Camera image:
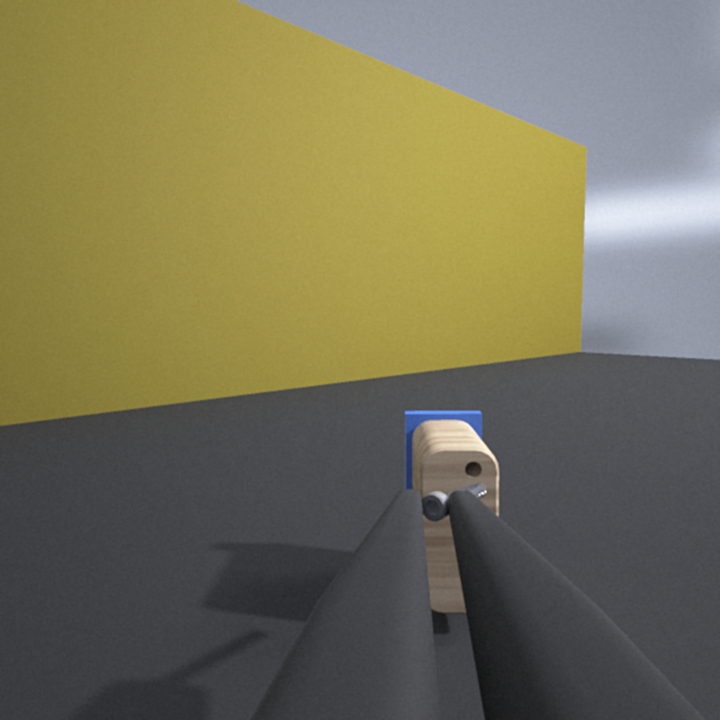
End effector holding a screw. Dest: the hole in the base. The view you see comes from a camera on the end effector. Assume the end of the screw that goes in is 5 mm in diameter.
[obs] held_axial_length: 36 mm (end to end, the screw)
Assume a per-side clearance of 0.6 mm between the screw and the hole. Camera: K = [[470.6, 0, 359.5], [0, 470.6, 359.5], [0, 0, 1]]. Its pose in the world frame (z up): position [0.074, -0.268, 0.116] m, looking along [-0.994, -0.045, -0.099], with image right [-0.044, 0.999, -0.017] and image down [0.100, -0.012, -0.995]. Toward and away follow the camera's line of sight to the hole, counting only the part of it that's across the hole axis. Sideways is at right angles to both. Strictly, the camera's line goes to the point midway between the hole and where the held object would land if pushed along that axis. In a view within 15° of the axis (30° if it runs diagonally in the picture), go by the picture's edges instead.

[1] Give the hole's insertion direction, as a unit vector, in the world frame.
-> [-1.00, 0.00, 0.00]
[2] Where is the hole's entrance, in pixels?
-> (473,469)
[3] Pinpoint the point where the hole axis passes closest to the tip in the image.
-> (480,480)
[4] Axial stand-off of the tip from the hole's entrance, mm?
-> 11.4 mm
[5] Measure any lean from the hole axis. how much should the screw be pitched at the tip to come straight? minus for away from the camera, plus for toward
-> +27°
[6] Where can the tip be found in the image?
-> (479,490)
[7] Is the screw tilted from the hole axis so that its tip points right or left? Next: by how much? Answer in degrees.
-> Right, 22°
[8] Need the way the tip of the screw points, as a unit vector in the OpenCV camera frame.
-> [0.57, 0.09, 0.81]
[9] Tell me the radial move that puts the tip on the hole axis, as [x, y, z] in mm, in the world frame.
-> [0.0, 0.1, 3.3]
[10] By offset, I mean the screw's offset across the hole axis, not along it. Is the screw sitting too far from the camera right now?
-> Yes
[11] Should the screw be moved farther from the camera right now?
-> No
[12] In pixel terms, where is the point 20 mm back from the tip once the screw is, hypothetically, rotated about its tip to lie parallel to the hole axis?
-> (493,515)
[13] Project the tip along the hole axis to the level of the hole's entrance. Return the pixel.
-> (472,478)
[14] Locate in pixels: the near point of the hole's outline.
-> (469,462)
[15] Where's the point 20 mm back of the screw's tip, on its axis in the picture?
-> (455,498)
